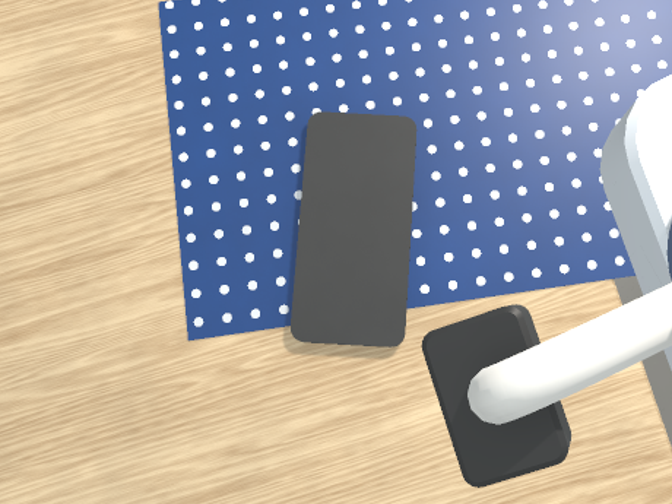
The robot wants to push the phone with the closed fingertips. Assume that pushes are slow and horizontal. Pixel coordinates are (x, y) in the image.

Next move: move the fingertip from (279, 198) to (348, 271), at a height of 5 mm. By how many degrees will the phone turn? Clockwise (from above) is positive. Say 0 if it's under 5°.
-26
